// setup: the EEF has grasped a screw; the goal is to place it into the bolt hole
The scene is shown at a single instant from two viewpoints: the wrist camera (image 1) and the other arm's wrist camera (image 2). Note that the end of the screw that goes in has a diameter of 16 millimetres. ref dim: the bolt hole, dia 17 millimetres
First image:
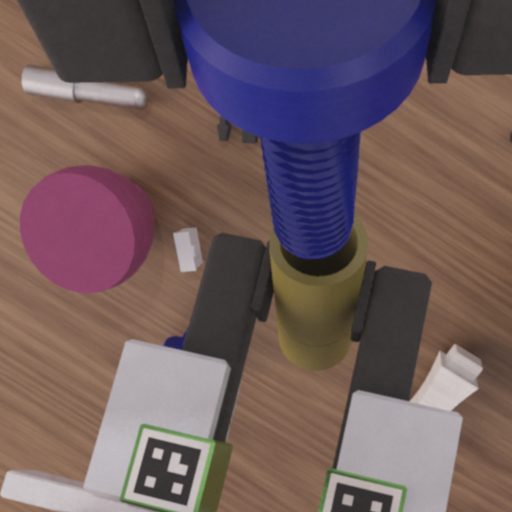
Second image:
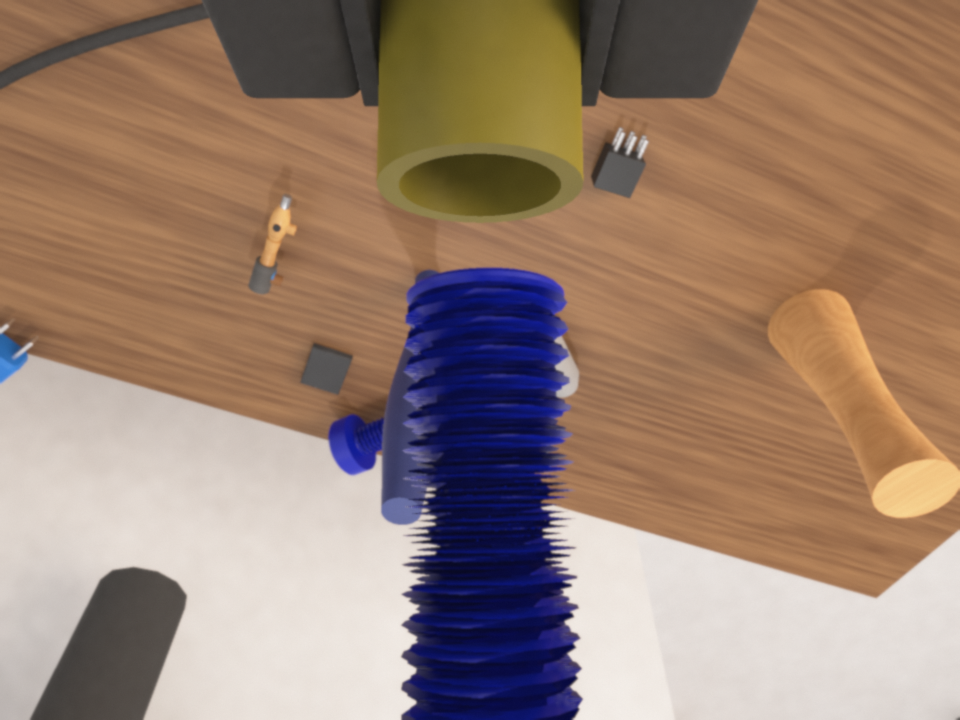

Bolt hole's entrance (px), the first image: (318, 241)
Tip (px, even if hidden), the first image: (313, 224)
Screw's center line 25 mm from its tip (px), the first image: (310, 149)
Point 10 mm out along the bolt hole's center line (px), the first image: (319, 216)
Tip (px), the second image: (485, 292)
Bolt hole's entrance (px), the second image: (479, 188)
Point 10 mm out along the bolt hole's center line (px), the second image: (479, 280)
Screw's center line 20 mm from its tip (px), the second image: (488, 500)
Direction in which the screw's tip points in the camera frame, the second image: [-0.01, -0.98, 0.21]
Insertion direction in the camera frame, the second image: [0.00, -0.99, 0.15]
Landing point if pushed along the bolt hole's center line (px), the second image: (485, 175)
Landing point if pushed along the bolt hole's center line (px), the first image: (312, 254)

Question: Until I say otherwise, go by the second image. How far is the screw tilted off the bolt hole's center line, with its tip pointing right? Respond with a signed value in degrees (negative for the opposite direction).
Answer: -1

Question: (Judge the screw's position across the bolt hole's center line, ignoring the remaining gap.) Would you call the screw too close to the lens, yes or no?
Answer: Yes

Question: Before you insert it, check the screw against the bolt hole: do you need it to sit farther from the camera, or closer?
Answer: Farther

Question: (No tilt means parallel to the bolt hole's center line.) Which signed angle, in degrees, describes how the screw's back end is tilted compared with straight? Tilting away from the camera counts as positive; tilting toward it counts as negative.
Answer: -4°

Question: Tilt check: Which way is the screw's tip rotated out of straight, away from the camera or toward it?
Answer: The tip is rotated 4° away from the camera.
